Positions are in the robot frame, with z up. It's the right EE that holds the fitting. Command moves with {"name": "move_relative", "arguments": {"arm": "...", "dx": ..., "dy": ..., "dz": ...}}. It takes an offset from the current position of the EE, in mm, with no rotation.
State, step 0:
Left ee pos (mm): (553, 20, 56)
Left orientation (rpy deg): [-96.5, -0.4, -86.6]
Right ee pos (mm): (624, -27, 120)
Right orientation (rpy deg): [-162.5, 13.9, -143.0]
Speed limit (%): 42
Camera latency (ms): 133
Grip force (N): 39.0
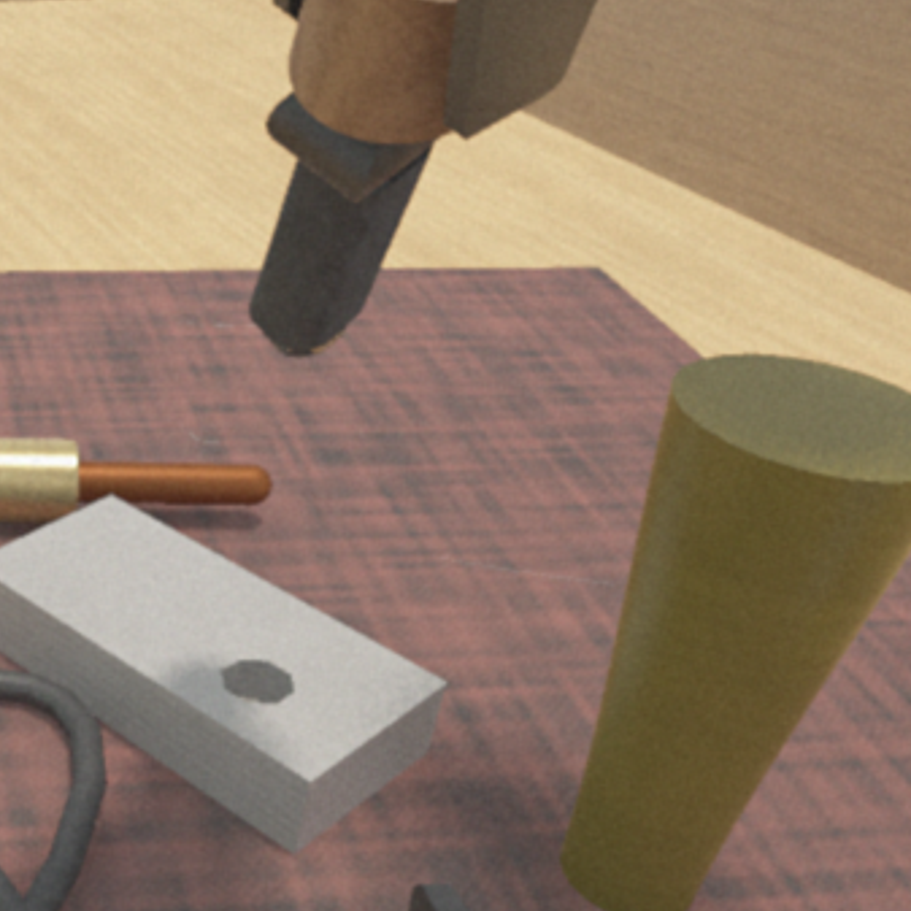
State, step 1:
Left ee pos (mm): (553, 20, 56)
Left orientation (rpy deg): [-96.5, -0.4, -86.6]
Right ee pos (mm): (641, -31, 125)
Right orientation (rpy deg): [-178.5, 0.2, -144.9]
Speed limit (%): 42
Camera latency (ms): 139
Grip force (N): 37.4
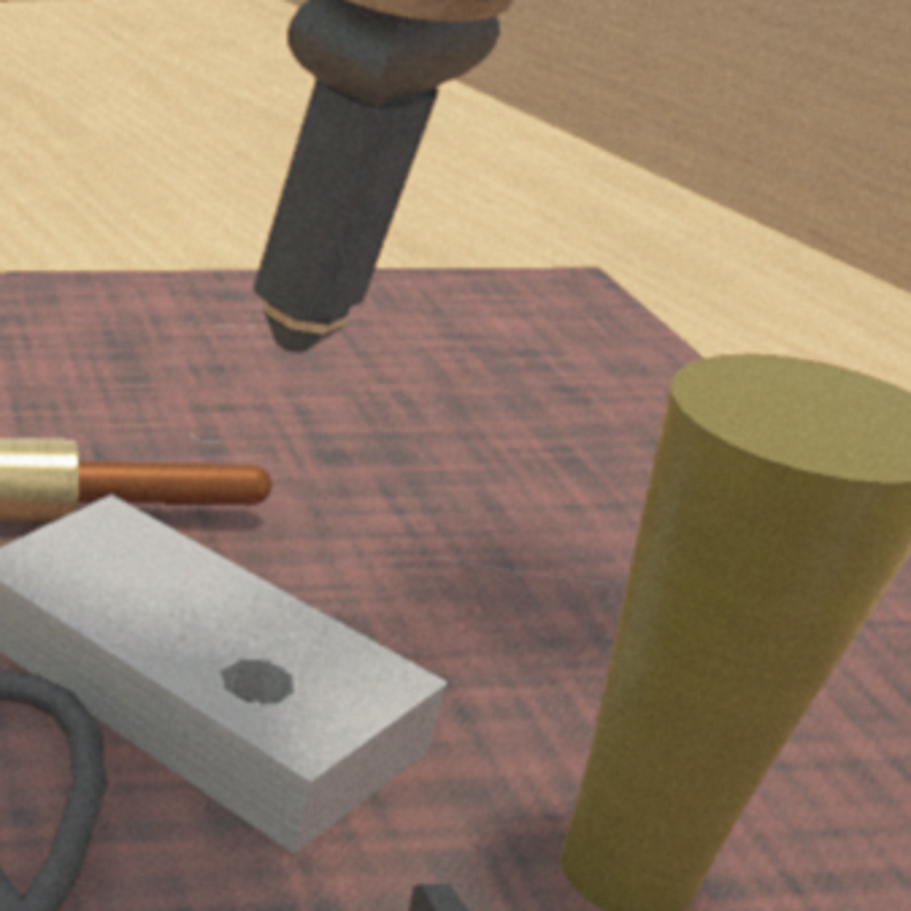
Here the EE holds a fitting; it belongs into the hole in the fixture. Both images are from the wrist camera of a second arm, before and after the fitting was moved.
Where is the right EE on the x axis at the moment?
641 mm
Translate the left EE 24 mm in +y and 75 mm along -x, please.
{"name": "move_relative", "arguments": {"arm": "left", "dx": -75, "dy": 24, "dz": 0}}
